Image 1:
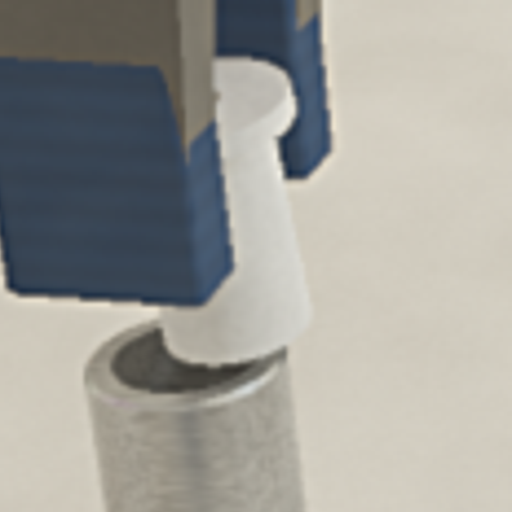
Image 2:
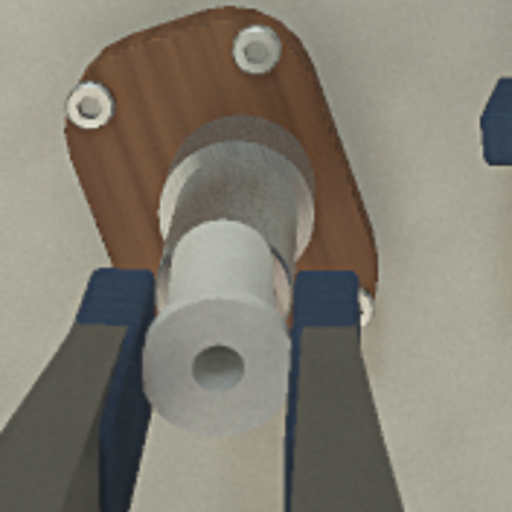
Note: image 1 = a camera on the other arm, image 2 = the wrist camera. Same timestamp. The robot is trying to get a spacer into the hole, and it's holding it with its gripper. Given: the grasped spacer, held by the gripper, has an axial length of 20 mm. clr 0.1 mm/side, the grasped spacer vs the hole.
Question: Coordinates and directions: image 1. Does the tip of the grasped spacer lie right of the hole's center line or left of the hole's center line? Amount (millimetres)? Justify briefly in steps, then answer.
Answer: Leading end at [239, 325], hole at [186, 356]
Gap along the axis ≈ 3.3 mm
Pushed straight in, it lands at [243, 361]
Its miss has a component of 56.4 px right
Scale that way ≈ 13.15 px/mm
Offset = 56.4 / 13.15 = 4.3 mm
Final answer: Right, 4.3 mm
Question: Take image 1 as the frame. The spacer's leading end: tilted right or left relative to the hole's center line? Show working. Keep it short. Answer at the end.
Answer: Leading end at [239, 325]
10 mm back along its center line: [213, 215]
If it were straight, that would be at [225, 212]
The difference has a component of 11.9 px left
At about 13.57 px/mm, that's 11.9 / 13.57 = 0.9 mm
Its back end leans asin(0.9 / 10) = 5° that way, so its leading end points right
Final answer: Right
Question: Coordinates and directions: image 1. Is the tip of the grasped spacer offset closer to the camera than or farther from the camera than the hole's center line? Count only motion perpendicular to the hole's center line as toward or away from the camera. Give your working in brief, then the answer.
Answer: Image 1: leading end at [239, 325], hole at [186, 356]
Image 2: leading end at [222, 266], hole at [223, 293]
Let g be the gap along the axis, d the offset away from image 1's camera, and s the offset to the right in image 1
s ≈ 4.3 mm
In image 1 it looks 1.8 mm out along the axis: 0.88 g + 0.48 d - 0.01 s = 1.8
In image 2 it looks -0.6 mm across the axis (right is positive): -0.83 d - 0.56 s = -0.6
Solving: g = 3.3 mm, d = -2.2 mm
Final answer: Closer
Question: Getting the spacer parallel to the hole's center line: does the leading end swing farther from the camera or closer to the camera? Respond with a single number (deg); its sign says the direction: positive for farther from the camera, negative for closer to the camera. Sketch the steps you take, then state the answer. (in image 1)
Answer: Leading end at [239, 325]
10 mm back along its center line: [213, 215]
If it were straight, that would be at [225, 212]
The difference has a component of 1.1 px closer to the camera
At about 5.55 px/mm, that's 1.1 / 5.55 = 0.2 mm
Its back end leans asin(0.2 / 10) = 1° that way, so its leading end points farther from the camera
Final answer: -1
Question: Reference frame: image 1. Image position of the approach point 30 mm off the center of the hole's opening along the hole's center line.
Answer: [138, 7]
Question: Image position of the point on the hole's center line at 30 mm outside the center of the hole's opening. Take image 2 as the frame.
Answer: [199, 439]
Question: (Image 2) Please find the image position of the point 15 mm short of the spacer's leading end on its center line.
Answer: [219, 341]
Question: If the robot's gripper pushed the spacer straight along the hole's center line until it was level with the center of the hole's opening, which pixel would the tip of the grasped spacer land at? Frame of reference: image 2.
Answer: [224, 253]
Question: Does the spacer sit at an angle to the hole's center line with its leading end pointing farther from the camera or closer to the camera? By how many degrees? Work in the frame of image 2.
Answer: Closer, 4 degrees
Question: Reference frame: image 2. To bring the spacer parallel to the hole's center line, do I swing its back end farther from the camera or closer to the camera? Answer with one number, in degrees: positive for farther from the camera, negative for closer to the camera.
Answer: -4
